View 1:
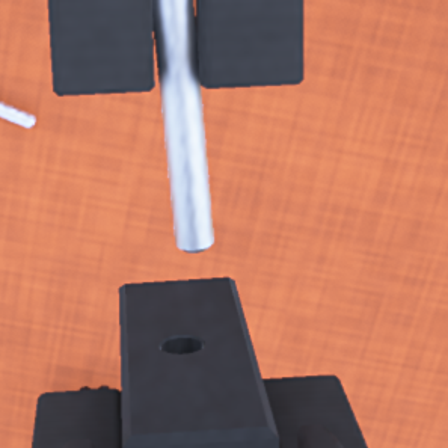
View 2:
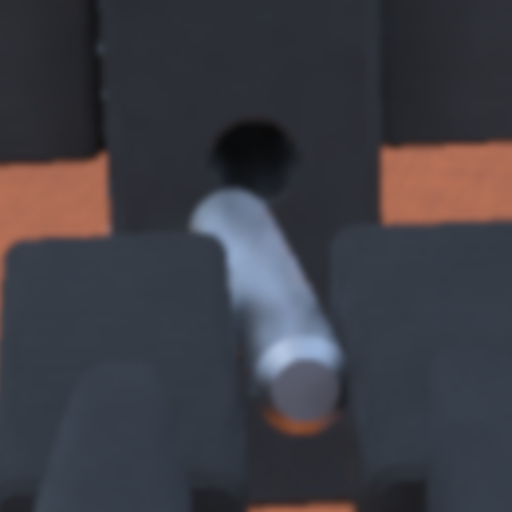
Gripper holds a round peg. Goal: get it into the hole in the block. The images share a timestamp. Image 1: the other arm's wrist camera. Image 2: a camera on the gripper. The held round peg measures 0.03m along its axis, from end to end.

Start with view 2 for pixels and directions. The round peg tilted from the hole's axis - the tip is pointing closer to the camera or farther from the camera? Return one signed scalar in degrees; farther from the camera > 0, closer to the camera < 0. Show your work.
Tip at x=230, y=228
30 mm back along its center line: x=304, y=388
If it were straight, that would be at x=268, y=430
The difference has a component of 33.4 px closer to the camera
At about 21.71 px/mm, that's 33.4 / 21.71 = 1.5 mm
Its back end leans asin(1.5 / 30) = 3° that way, so its tip points farther from the camera
Answer: 3
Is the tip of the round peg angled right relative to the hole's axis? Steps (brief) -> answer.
Tip at x=230, y=228
30 mm back along its center line: x=304, y=388
If it were straight, that would be at x=268, y=430
The difference has a component of 44.0 px right
At about 23.2 px/mm, that's 44.0 / 23.2 = 1.9 mm
Its back end leans asin(1.9 / 30) = 4° that way, so its tip points left
Answer: no
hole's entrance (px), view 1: x=182, y=344
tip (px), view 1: x=195, y=248
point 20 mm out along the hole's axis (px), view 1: x=174, y=179
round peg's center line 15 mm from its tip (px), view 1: x=183, y=119
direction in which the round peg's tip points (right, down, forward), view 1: [0.12, 0.87, 0.48]
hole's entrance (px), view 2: x=254, y=162
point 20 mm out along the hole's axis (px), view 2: x=279, y=270
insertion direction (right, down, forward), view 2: [0.00, -0.28, 0.96]
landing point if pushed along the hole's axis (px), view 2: x=218, y=167
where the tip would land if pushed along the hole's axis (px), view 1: x=199, y=342
